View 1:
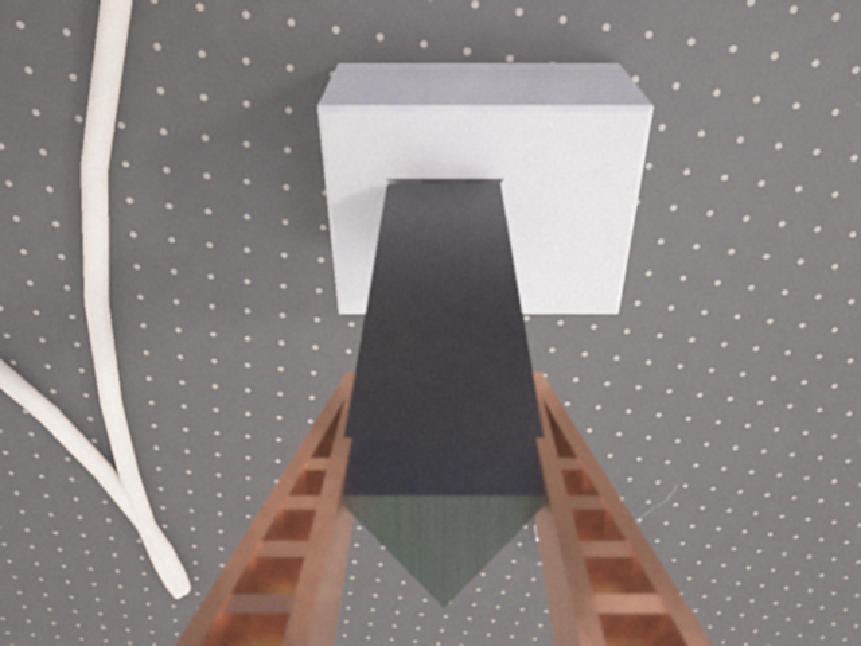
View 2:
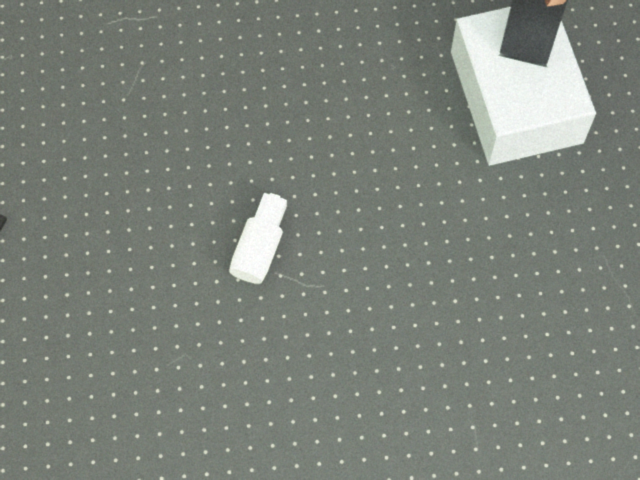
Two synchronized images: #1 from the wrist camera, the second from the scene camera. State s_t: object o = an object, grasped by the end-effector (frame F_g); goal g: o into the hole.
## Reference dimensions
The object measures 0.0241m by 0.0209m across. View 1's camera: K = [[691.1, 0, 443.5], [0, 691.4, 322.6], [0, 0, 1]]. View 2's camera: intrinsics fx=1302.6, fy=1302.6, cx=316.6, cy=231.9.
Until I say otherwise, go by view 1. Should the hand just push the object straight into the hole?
Yes. It's lined up and straight, so slide it straight in.
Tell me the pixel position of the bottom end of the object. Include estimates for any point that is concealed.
(444, 214)
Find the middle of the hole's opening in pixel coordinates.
(445, 210)
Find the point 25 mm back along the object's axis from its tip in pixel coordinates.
(444, 272)
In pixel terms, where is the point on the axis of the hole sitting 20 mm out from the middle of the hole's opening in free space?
(445, 254)
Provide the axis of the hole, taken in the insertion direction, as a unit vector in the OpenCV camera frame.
[0.00, -0.57, 0.82]
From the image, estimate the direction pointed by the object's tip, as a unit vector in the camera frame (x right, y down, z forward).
[0.00, -0.57, 0.82]
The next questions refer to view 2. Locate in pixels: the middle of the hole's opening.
(525, 49)
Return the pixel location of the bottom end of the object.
(526, 46)
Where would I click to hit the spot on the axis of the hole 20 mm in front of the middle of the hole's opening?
(531, 28)
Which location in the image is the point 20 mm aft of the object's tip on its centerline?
(532, 25)
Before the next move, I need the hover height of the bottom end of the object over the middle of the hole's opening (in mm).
2.0 mm
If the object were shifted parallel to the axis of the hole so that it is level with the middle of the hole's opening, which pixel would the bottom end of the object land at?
(525, 48)
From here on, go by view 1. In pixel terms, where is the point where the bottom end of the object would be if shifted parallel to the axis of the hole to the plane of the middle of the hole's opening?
(444, 210)
